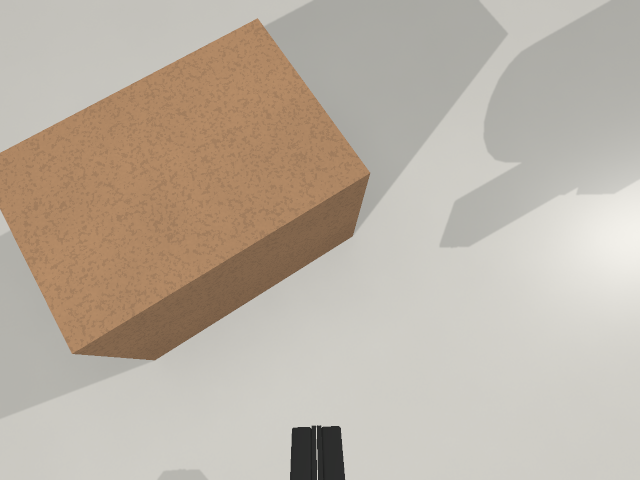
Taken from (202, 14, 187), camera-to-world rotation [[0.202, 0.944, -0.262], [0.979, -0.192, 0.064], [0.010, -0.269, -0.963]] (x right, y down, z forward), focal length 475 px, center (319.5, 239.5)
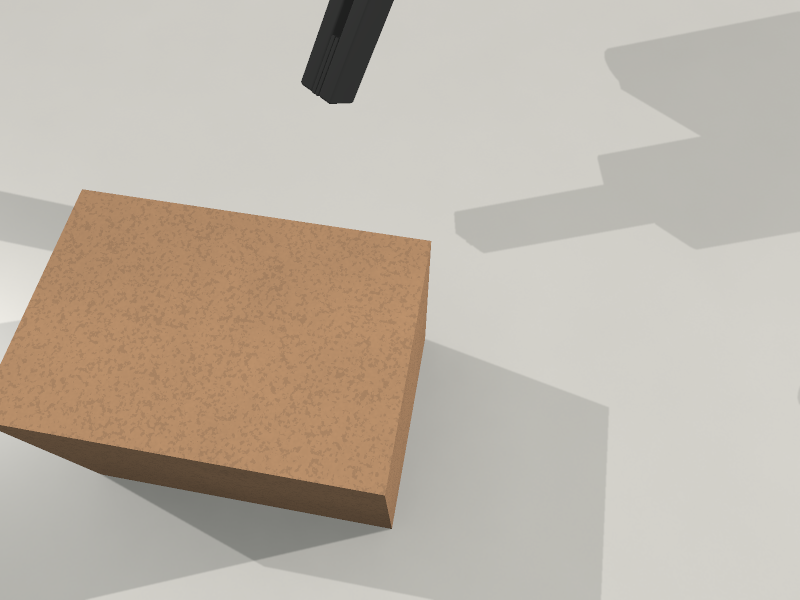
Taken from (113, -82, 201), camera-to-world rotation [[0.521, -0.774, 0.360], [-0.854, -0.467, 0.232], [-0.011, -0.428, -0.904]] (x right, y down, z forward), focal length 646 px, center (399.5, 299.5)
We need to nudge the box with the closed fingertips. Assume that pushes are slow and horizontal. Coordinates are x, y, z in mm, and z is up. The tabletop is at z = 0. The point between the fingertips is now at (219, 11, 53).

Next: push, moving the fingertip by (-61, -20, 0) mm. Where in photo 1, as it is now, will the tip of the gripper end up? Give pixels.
(209, 235)

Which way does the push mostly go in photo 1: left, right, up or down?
up

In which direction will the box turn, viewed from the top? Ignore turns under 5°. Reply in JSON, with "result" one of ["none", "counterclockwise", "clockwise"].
{"result": "none"}
